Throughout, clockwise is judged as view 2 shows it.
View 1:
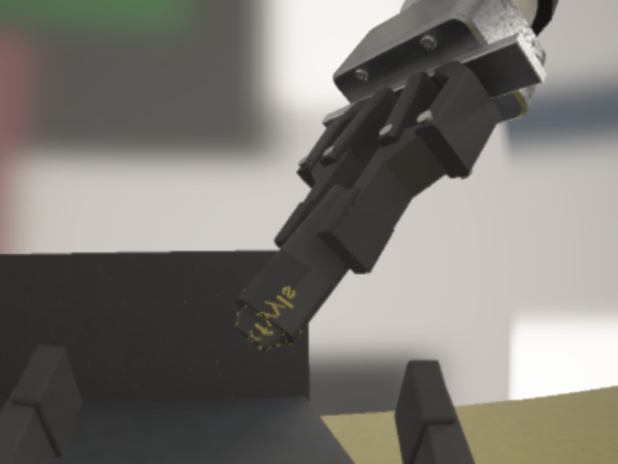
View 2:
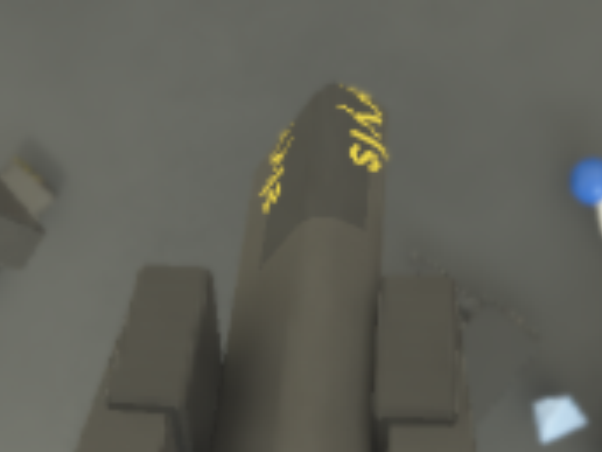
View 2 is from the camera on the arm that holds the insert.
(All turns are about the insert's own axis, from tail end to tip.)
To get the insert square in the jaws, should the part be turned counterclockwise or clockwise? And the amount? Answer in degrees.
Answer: 32 deg counterclockwise

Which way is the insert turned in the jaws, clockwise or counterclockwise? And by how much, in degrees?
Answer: 32 deg clockwise
